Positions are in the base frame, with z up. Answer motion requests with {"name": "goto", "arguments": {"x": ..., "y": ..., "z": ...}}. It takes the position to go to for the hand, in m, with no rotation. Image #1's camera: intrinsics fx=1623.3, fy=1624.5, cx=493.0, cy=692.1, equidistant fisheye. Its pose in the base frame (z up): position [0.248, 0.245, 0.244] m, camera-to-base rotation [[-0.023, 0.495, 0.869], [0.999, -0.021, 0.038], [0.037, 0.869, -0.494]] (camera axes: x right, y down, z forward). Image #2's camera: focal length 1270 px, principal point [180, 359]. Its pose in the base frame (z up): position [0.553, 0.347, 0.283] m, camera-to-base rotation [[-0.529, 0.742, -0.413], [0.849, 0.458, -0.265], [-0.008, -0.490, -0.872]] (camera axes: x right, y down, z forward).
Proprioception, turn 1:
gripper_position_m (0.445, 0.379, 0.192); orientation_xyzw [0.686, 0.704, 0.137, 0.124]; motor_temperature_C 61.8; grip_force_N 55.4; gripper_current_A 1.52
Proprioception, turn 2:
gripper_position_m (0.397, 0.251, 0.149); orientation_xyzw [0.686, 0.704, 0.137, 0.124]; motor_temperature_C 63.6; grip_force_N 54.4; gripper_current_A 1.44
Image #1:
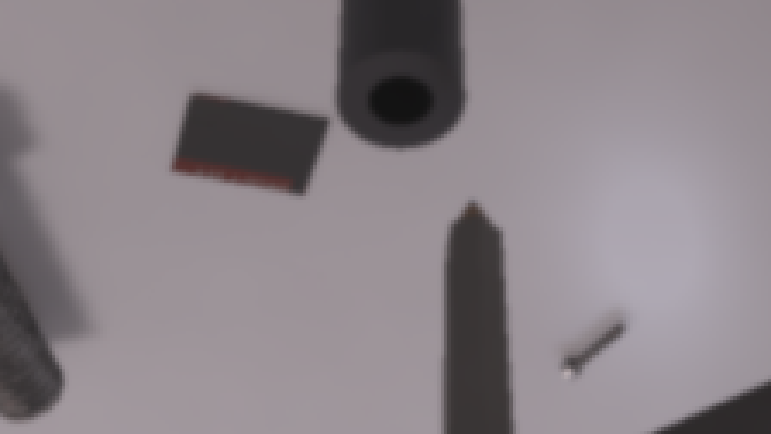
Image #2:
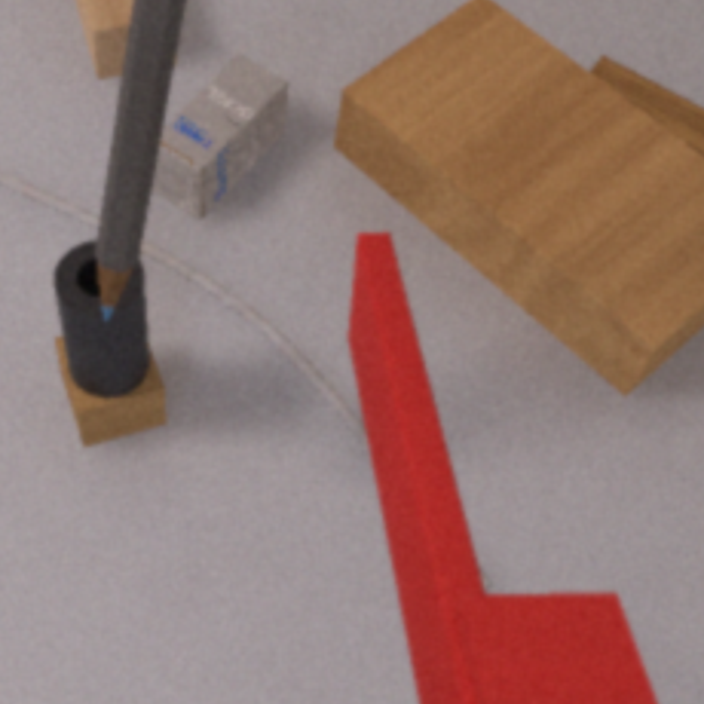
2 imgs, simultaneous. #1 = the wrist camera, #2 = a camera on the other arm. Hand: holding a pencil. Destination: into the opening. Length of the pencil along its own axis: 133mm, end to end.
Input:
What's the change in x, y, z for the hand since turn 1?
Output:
(-0.048, -0.128, -0.043)

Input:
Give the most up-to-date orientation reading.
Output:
[0.686, 0.704, 0.137, 0.124]

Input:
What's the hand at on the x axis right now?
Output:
0.397

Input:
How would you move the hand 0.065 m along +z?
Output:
{"name": "goto", "arguments": {"x": 0.397, "y": 0.251, "z": 0.214}}
